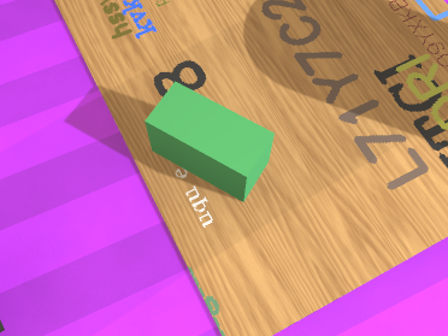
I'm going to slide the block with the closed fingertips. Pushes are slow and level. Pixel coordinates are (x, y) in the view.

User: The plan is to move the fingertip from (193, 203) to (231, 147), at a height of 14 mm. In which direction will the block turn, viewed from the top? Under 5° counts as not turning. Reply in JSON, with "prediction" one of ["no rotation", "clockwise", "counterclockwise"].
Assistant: {"prediction": "counterclockwise"}
